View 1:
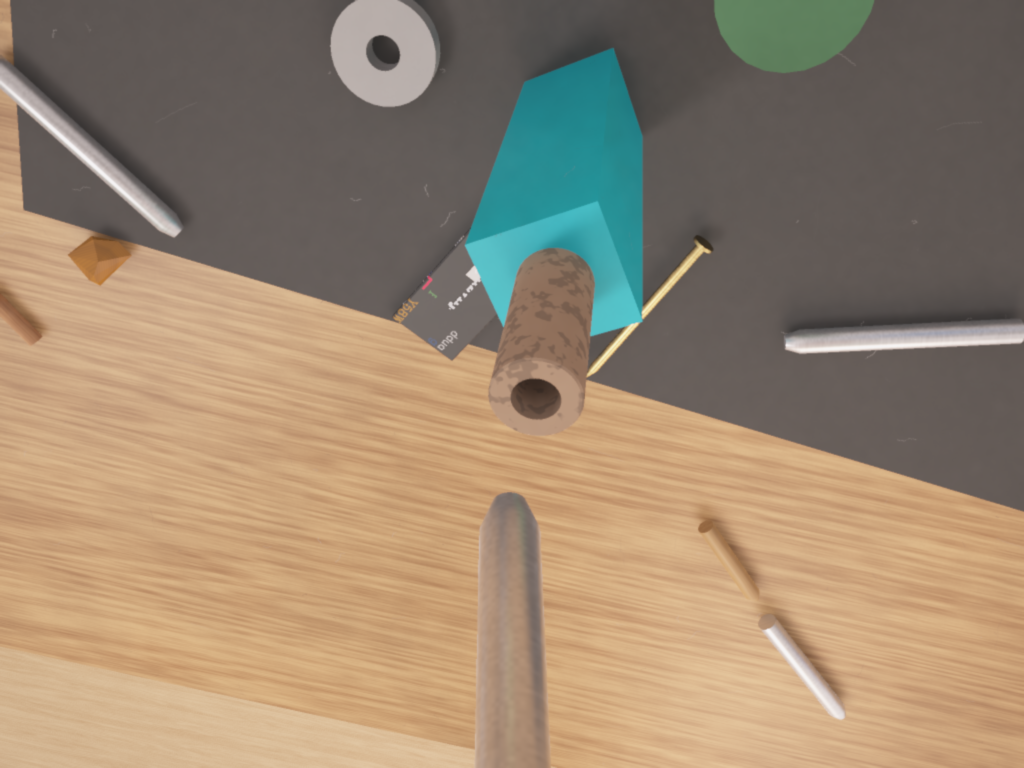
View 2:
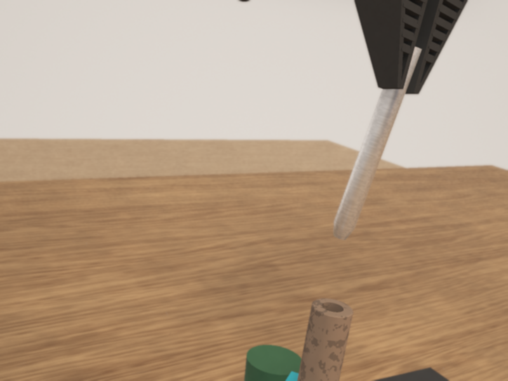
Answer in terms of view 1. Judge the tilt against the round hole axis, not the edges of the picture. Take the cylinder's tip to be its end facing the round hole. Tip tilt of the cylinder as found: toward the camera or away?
As found, the tip is tilted 5° toward the camera.
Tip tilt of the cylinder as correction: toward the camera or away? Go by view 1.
As correction, the tip should be tilted 5° away from the camera.
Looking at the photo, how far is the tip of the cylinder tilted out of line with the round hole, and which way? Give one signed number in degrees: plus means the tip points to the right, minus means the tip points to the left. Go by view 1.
-8°
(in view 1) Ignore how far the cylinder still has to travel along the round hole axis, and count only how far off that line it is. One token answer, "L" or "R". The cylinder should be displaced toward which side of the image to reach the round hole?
R
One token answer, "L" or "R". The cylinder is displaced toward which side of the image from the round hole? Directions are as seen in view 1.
L
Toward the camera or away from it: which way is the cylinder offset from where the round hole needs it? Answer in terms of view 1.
Toward
